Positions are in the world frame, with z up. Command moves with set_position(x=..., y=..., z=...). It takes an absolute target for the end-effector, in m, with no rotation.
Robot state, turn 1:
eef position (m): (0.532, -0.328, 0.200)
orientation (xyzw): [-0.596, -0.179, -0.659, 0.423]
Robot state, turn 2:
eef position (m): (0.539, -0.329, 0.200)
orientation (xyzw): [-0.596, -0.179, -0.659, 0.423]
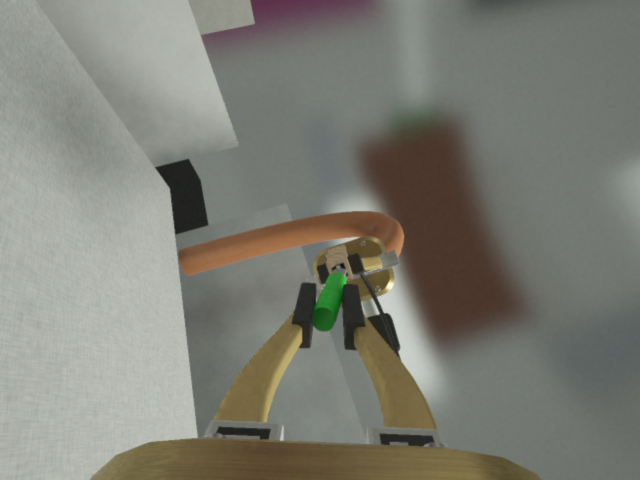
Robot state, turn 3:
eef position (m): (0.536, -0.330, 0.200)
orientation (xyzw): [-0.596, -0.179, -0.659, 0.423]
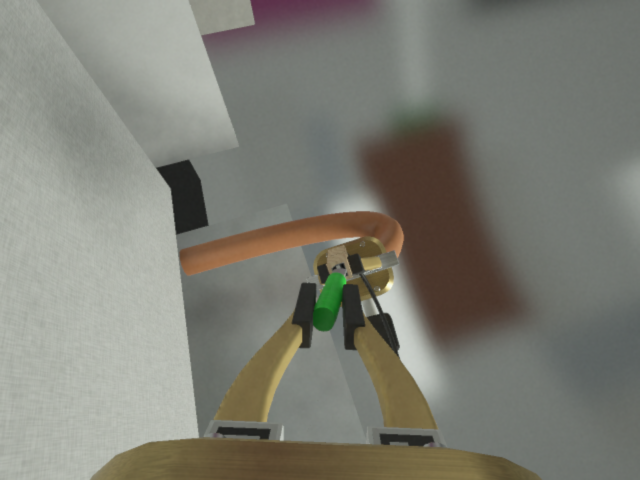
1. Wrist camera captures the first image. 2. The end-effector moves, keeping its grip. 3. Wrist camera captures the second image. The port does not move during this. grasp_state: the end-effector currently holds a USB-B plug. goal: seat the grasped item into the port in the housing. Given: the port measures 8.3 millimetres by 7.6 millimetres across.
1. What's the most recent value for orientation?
[-0.596, -0.179, -0.659, 0.423]
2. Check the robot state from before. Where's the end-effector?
(0.536, -0.330, 0.200)
